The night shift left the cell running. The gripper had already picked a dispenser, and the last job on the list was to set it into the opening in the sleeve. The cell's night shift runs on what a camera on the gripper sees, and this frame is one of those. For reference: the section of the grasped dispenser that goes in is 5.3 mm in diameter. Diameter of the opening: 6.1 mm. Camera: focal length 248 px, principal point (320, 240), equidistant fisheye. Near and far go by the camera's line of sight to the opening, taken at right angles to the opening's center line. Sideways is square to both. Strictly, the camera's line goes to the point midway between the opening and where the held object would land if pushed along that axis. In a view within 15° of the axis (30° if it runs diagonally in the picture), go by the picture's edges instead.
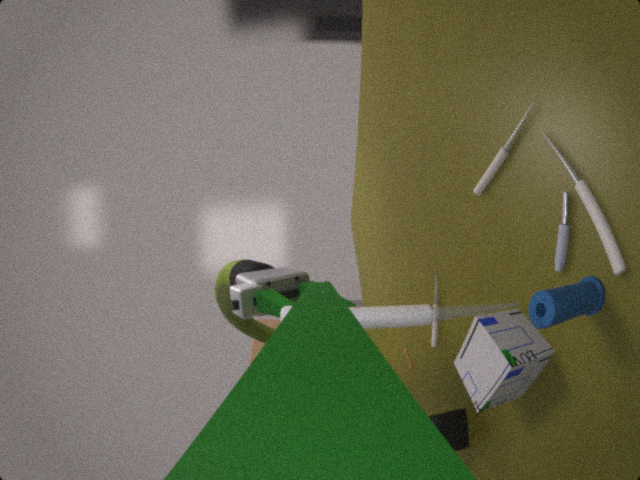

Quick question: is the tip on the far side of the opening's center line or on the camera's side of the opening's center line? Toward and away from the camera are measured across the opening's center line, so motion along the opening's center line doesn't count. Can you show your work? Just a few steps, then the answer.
Tip at (520, 303), opening at (540, 310)
Gap along the axis ≈ 5.8 mm
Pushed straight in, it lands at (528, 301)
Its miss has a component of 10.7 px away from the camera
Scale that way ≈ 1.65 px/mm
Offset = 10.7 / 1.65 = 6.5 mm
Answer: Far side
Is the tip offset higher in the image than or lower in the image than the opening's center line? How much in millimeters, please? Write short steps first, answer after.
Tip at (520, 303), opening at (540, 310)
Gap along the axis ≈ 5.8 mm
Pushed straight in, it lands at (528, 301)
Its miss has a component of 10.7 px up in the image
Scale that way ≈ 2.39 px/mm
Offset = 10.7 / 2.39 = 4.5 mm
Answer: 4.5 mm higher
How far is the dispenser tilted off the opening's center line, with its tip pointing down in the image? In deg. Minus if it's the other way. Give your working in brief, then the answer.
Tip at (520, 303)
50 mm back along its center line: (413, 315)
If it were straight, that would be at (415, 317)
The difference has a component of 2.5 px up in the image
At about 2.92 px/mm, that's 2.5 / 2.92 = 0.9 mm
Its rear end leans asin(0.9 / 50) = 1° that way, so its tip points down in the image
Answer: +1
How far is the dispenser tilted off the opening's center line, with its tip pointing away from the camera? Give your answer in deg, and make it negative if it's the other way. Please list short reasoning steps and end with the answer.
If it were straight, the dispenser would be seen about 44° from end-on
It's seen about 46° from end-on
Its rear end leans 46 - 44 = 2° away from the camera, so its tip points towards the camera
Answer: -2
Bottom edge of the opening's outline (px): (541, 317)
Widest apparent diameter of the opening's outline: 15 px
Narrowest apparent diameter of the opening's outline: 10 px
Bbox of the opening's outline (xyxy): [535, 302, 545, 317]
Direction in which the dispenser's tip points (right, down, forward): [1.00, 0.00, -0.04]
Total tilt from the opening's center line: 2 deg
